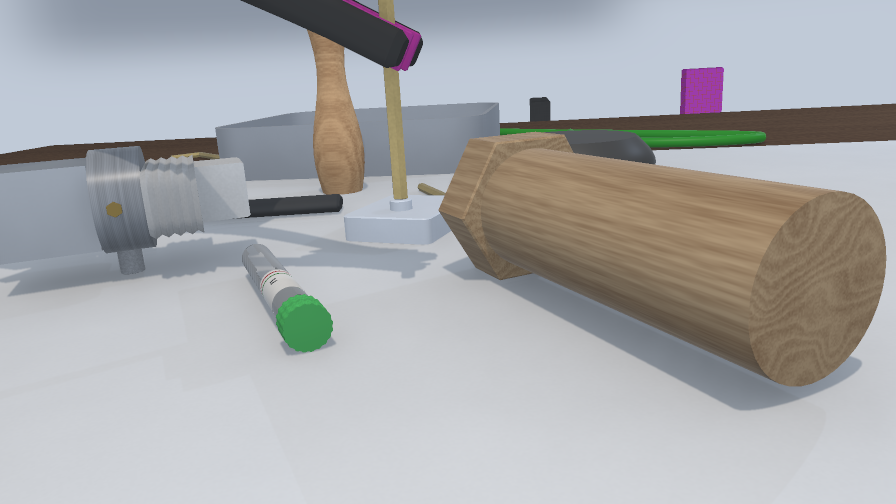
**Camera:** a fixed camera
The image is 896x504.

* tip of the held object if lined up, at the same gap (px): [397, 166]
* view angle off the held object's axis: 79 deg
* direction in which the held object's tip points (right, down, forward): [0.06, 0.96, 0.27]
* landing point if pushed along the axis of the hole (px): [404, 241]
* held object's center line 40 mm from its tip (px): [388, 37]
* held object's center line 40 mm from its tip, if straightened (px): [388, 37]
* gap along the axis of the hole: 11.7 mm
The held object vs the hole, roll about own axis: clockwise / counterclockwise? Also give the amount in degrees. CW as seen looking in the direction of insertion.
Can't tell exactly from this view: somewhere between 24 deg clockwise and 5 deg counterclockwise. A closer look or another angle would help.
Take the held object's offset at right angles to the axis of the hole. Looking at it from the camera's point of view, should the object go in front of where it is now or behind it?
behind
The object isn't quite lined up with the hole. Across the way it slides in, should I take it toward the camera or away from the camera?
away
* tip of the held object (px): [400, 198]
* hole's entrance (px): [400, 198]
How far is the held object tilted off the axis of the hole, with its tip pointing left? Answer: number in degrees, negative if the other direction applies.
0
